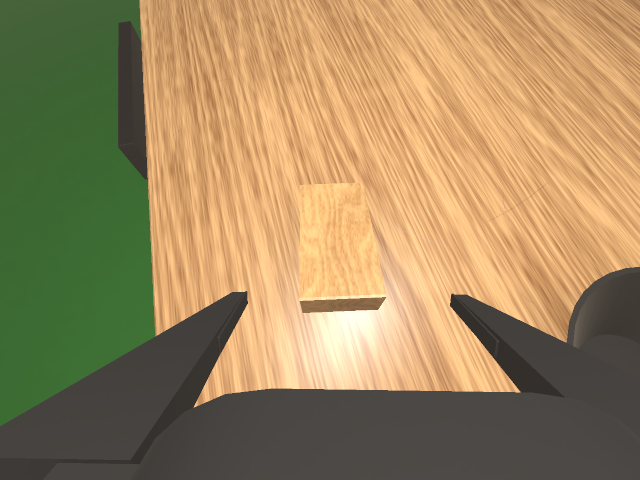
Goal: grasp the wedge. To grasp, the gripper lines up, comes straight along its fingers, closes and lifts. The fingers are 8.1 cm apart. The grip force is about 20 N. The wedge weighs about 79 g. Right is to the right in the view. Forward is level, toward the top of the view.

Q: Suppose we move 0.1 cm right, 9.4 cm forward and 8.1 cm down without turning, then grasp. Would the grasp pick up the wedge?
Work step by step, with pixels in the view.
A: Open fingertips: (284, 205) and (390, 206)
Their height above the table: 3.6 cm
Way in: clear.
Between the pads: nothing. They close 2.0 cm to the side of it.
Answer: No.

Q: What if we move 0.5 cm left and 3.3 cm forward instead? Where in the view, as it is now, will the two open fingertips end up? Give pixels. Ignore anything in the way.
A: (244, 224) and (426, 225)

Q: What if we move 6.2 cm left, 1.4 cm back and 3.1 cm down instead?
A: (128, 344) and (299, 346)

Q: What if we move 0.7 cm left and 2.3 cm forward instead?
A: (237, 245) and (425, 247)

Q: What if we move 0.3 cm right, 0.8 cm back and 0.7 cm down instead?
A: (257, 319) and (456, 322)

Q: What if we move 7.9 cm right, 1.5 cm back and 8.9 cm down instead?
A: (400, 359) and (530, 361)

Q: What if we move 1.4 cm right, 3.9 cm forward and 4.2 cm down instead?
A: (293, 250) and (435, 251)

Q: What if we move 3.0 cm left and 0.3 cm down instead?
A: (177, 299) and (374, 302)

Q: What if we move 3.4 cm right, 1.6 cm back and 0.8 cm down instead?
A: (331, 340) and (534, 343)
